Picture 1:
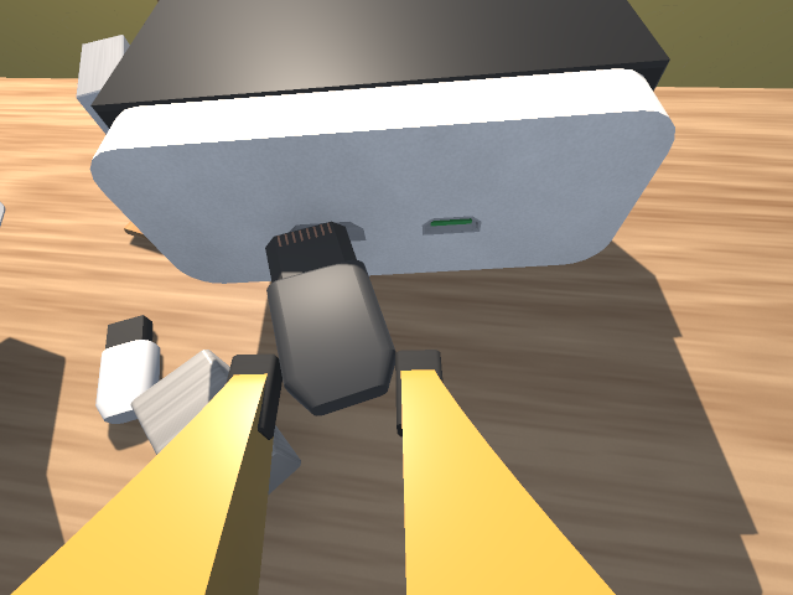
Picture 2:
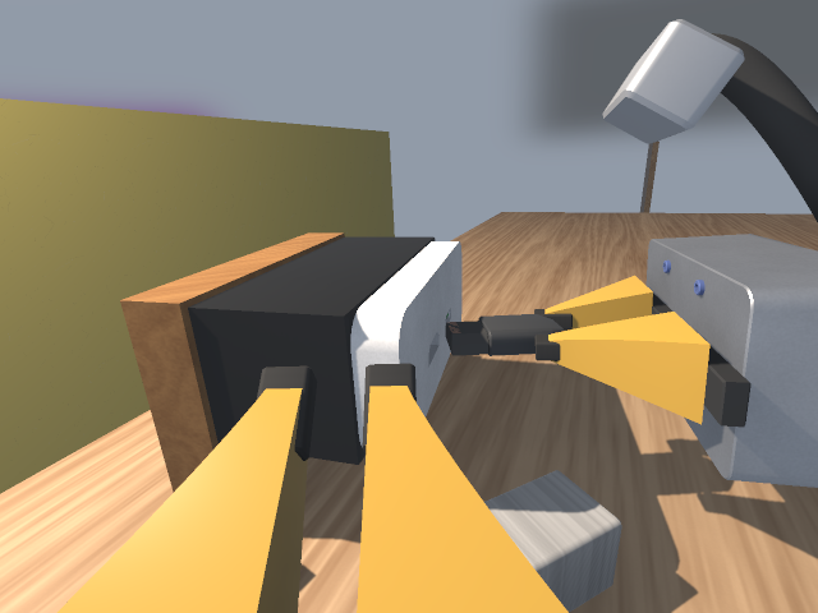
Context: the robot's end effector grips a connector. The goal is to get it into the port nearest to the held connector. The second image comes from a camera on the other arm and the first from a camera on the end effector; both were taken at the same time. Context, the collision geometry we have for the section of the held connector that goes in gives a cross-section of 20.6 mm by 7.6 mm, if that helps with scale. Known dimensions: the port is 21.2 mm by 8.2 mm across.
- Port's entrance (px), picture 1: (326, 233)
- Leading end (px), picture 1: (306, 238)
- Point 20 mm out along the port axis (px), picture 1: (320, 294)
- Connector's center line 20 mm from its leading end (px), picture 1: (323, 301)
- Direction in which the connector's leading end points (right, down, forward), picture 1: [-0.32, -0.81, 0.50]
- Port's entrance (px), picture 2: (434, 346)
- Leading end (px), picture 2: (448, 337)
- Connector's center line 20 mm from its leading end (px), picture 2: (498, 334)
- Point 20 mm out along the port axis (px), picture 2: (482, 350)
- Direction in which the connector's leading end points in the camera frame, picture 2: [-1.00, 0.05, -0.02]
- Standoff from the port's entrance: 6.7 mm
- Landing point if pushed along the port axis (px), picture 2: (432, 335)
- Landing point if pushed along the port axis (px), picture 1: (308, 218)
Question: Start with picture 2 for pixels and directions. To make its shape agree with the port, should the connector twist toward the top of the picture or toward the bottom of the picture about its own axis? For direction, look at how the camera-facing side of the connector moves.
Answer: Down
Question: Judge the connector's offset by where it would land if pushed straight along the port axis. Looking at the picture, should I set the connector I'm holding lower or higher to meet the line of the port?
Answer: lower
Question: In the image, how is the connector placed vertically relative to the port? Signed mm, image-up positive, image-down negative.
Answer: +4.3 mm
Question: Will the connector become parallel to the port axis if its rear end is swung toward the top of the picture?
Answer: No
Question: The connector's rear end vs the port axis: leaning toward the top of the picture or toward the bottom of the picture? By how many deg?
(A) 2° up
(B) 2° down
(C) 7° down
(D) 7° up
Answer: D
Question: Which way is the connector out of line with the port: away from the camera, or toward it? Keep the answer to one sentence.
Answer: It is out of line toward the camera.
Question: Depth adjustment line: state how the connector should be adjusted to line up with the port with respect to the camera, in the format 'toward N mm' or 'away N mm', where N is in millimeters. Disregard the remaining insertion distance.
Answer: away 5.5 mm
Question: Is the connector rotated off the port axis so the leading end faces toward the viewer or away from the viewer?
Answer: Toward
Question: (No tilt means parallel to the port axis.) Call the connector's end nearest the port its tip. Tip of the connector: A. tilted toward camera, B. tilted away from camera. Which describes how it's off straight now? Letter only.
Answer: A
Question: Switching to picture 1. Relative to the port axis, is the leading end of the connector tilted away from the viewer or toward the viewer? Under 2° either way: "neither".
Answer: Away
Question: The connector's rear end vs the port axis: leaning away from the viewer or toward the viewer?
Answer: Toward
